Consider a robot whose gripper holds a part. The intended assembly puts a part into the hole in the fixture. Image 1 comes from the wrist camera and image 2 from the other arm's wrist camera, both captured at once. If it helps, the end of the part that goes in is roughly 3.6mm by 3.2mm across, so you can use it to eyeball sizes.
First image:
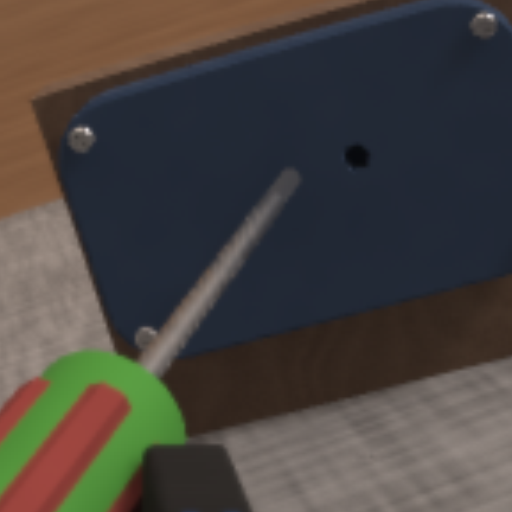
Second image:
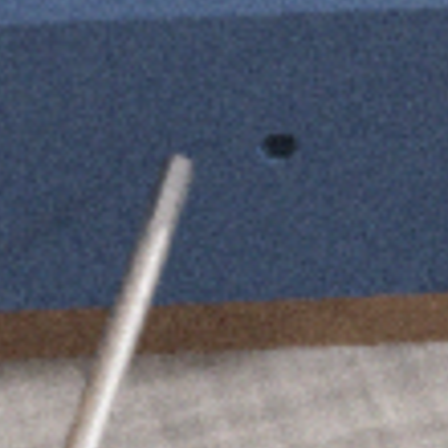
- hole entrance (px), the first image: (356, 157)
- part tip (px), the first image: (291, 177)
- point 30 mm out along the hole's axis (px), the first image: (366, 201)
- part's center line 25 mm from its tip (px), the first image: (242, 243)
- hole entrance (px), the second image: (278, 147)
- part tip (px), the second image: (178, 164)
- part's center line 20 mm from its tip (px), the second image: (129, 309)
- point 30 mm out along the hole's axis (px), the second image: (304, 358)
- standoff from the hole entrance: 2.0 mm
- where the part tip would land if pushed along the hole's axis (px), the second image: (177, 151)
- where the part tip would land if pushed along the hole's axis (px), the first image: (291, 174)
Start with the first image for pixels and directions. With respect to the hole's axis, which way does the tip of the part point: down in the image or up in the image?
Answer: up
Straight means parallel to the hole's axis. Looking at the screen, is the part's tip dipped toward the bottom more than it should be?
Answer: No
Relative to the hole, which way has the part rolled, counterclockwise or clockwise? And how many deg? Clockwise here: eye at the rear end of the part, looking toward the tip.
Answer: Can't tell exactly from this view: somewhere between 47.0° clockwise and 10.0° clockwise. I'd look again from closer, or from another side.
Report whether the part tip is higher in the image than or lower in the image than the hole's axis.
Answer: lower
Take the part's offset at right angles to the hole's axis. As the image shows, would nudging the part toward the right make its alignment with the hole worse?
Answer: No
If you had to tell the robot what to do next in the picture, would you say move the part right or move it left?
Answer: I'd say move it right.
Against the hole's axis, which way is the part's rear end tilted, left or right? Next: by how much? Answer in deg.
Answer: 15.5° left
